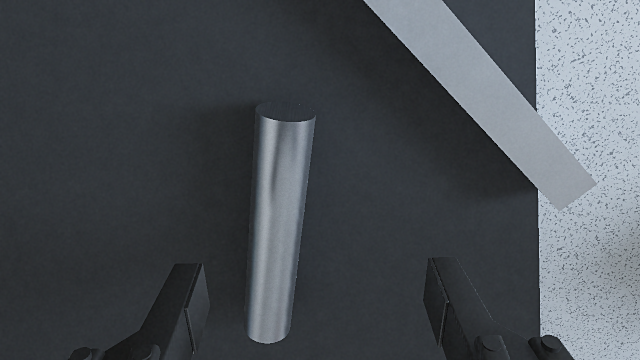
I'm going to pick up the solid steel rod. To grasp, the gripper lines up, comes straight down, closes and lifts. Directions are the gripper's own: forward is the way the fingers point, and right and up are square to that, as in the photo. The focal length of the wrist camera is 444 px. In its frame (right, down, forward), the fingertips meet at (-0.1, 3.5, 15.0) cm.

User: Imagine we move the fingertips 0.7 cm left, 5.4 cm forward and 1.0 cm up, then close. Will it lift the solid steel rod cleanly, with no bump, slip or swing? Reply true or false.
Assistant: true

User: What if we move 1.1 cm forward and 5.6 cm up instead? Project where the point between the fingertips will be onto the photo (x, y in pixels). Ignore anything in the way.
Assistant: (312, 112)

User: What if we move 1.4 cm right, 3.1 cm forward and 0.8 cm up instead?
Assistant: (351, 212)

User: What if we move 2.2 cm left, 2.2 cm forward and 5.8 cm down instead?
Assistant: (269, 352)
